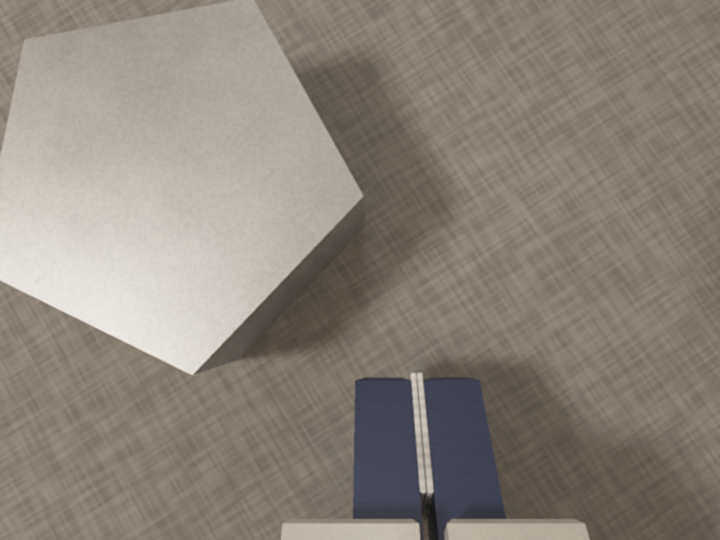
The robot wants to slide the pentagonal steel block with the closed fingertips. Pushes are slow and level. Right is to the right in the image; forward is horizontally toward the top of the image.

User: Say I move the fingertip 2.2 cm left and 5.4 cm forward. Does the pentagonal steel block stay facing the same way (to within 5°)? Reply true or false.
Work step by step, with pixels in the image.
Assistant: The push goes from [414, 390] to [316, 151].
In the image, it goes mostly up.
The center of mass is at [191, 192].
The push's line passes right of the center of mass.
Pushing up, right of the center of mass, turns it counterclockwise.
Answer: false

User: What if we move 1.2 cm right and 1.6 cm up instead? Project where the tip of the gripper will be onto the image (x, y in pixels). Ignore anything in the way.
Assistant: [487, 403]
